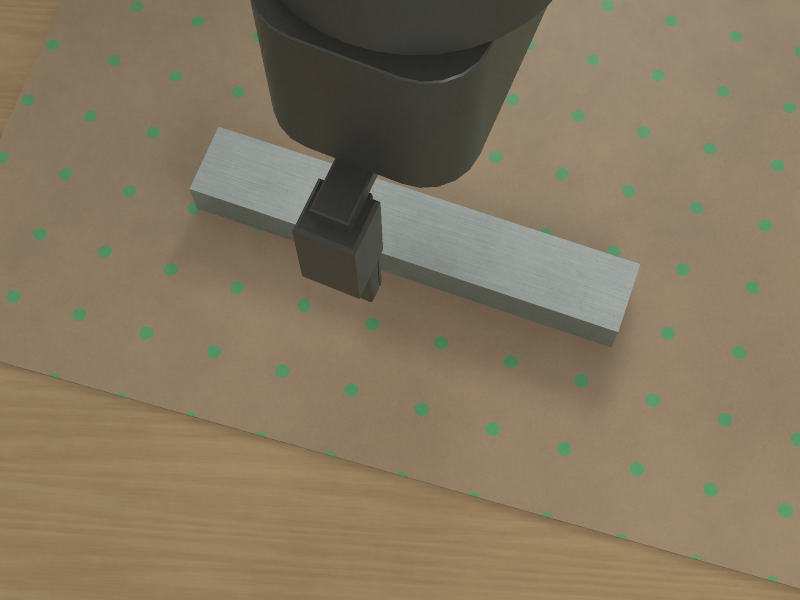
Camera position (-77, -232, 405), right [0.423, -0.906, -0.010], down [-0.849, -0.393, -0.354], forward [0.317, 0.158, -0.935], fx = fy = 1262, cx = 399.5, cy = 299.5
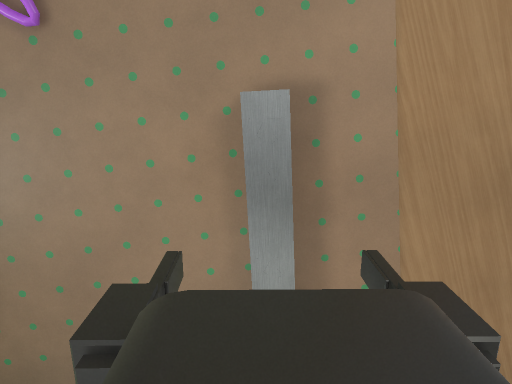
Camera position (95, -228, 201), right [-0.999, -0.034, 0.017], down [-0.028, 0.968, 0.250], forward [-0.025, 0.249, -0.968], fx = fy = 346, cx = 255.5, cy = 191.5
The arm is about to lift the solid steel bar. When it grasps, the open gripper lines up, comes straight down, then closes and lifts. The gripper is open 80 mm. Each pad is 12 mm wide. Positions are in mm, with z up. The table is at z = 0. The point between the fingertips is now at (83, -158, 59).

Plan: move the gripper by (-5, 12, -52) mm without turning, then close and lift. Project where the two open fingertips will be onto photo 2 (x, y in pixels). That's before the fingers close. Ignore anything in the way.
(207, 242) and (339, 241)

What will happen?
It's held firmly, and lifts cleanly.

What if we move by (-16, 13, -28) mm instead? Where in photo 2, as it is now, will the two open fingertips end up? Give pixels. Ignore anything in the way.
(222, 262) and (371, 261)

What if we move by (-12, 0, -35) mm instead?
(217, 235) and (363, 234)
